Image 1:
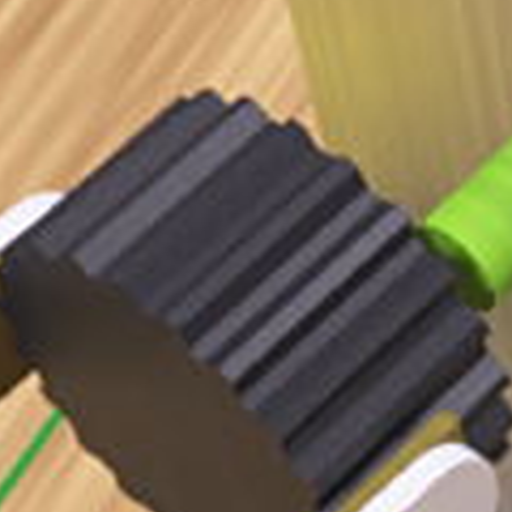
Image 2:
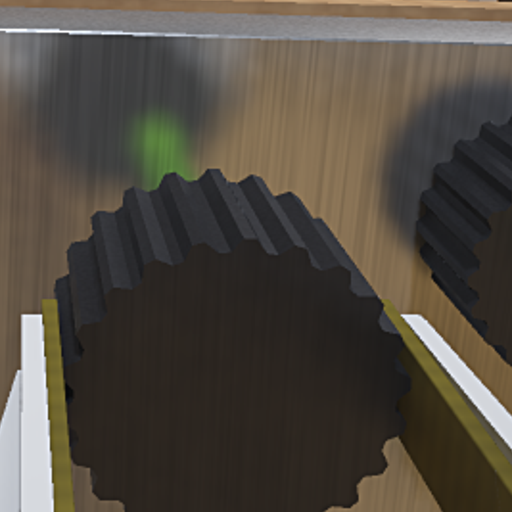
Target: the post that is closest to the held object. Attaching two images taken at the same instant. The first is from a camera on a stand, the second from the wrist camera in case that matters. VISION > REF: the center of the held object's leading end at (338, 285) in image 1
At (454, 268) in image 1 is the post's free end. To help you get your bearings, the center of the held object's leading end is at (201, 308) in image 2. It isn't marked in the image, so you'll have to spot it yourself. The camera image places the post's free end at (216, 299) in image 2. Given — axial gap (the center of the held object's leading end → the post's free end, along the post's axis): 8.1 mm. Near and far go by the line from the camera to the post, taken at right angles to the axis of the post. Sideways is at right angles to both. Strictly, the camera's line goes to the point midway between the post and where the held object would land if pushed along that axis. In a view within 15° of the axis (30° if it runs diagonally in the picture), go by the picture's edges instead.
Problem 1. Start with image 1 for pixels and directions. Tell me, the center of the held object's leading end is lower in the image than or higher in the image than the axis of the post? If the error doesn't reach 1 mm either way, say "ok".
higher
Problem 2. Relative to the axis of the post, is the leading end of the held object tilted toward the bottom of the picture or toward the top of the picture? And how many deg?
0 degrees
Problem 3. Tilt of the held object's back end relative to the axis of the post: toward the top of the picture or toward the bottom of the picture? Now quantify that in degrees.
0 degrees
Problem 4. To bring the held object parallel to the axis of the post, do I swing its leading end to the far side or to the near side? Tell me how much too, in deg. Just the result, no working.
0 degrees
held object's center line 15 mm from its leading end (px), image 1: (196, 416)
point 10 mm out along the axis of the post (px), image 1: (363, 353)
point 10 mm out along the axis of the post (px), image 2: (234, 343)
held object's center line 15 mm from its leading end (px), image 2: (229, 385)
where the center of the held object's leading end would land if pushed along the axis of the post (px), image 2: (189, 275)
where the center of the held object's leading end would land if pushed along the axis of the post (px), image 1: (411, 218)
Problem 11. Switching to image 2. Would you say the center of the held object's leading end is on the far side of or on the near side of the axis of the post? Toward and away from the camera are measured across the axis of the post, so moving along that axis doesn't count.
near side
